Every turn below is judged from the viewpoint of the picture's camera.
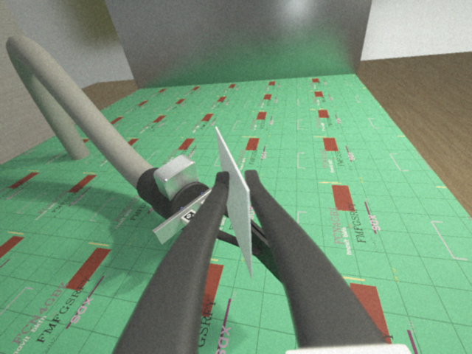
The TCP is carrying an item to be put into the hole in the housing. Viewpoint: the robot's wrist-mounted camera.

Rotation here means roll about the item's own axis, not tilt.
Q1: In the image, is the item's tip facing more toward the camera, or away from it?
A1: Away

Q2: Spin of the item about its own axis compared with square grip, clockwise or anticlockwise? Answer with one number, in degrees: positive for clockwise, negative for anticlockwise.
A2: -15.6

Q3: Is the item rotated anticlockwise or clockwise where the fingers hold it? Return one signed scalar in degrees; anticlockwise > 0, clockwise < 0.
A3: 15.6
